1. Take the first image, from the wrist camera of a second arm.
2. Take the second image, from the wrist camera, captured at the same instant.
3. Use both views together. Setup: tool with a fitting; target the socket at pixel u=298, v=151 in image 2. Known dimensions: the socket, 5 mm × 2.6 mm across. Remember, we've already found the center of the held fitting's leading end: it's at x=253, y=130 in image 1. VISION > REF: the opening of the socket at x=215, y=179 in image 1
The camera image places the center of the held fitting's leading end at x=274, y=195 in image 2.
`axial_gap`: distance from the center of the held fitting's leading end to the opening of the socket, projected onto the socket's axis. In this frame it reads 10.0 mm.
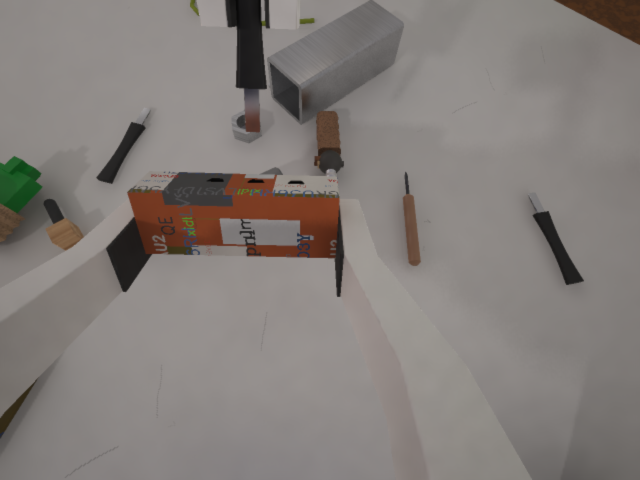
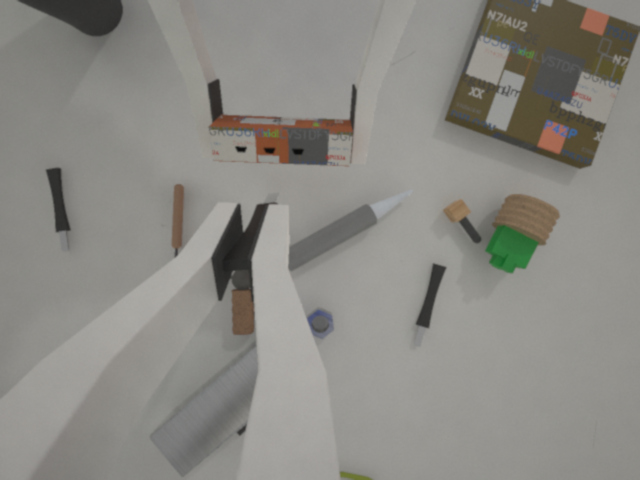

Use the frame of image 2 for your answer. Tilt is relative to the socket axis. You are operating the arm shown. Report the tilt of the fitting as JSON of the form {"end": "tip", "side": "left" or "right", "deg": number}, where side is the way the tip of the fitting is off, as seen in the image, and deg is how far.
{"end": "tip", "side": "right", "deg": 4}

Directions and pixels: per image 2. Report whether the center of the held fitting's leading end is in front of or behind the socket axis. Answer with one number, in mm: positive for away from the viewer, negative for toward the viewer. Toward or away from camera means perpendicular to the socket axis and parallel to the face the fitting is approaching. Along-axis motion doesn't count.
17.0

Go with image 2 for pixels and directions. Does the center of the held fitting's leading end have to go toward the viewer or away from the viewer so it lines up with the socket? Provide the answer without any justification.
toward

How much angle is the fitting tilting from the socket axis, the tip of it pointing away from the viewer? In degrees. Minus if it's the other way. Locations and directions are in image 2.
4

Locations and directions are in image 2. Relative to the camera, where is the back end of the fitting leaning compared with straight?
Toward the camera

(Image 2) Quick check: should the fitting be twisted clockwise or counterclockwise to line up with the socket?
clockwise

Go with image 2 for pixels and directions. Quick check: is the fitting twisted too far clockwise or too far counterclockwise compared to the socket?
counterclockwise
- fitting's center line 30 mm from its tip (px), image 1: x=249, y=15
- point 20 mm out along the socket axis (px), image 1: x=205, y=107
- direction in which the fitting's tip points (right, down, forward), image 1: [-0.09, 0.78, 0.62]
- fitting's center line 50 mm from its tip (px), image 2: x=239, y=259
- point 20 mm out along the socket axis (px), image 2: x=293, y=169
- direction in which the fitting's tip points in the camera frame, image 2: [0.07, -0.47, 0.88]
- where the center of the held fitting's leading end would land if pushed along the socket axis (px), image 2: x=277, y=185
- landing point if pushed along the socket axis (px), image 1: x=255, y=161
